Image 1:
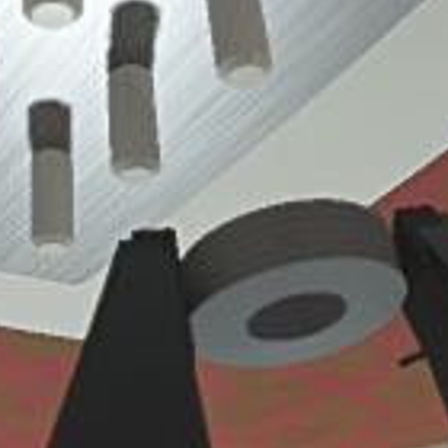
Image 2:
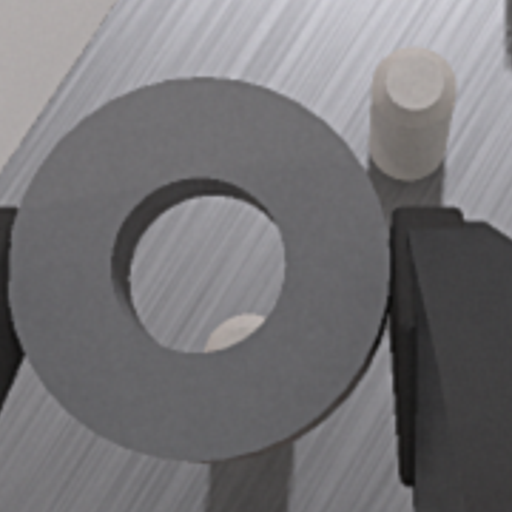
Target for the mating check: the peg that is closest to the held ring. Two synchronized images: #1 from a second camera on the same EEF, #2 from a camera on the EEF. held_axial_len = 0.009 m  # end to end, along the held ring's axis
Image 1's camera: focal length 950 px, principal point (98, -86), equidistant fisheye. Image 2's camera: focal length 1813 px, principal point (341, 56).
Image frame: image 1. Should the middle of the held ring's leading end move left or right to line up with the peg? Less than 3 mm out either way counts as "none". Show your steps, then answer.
Leading end at (283, 260), peg at (246, 77)
Gap along the axis ≈ 31.4 mm
Pushed straight on, it lands at (254, 80)
Its miss has a component of 8.2 px right
Scale that way ≈ 6.38 px/mm
Offset = 8.2 / 6.38 = 1.3 mm
Answer: none
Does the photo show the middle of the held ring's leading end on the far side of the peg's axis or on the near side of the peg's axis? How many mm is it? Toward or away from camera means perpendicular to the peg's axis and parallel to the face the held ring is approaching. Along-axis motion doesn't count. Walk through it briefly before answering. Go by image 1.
Leading end at (283, 260), peg at (246, 77)
Gap along the axis ≈ 31.4 mm
Pushed straight on, it lands at (254, 80)
Its miss has a component of 4.3 px to the far side
Scale that way ≈ 3.65 px/mm
Offset = 4.3 / 3.65 = 1.2 mm
Answer: 1.2 mm to the far side
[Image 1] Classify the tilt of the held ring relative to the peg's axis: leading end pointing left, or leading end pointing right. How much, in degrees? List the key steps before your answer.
Leading end at (283, 260)
10 mm back along its center line: (298, 322)
If it were straight, that would be at (293, 326)
The difference has a component of 5.3 px right
At about 7.53 px/mm, that's 5.3 / 7.53 = 0.7 mm
Its tail end leans asin(0.7 / 10) = 4° that way, so its leading end points left
Answer: 4 degrees left
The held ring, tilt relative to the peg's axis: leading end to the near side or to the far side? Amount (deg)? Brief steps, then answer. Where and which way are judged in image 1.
Leading end at (283, 260)
10 mm back along its center line: (298, 322)
If it were straight, that would be at (293, 326)
The difference has a component of 2.4 px to the near side
At about 2.49 px/mm, that's 2.4 / 2.49 = 1.0 mm
Its tail end leans asin(1.0 / 10) = 6° that way, so its leading end points to the far side
Answer: 6 degrees to the far side
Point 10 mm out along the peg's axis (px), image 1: (254, 130)
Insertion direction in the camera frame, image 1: [-0.03, -0.69, 0.72]
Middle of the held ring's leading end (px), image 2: (211, 277)
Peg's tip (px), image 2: (247, 356)
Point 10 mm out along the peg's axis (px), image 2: (242, 337)
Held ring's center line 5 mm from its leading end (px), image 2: (204, 270)
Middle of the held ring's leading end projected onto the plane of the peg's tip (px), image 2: (233, 347)
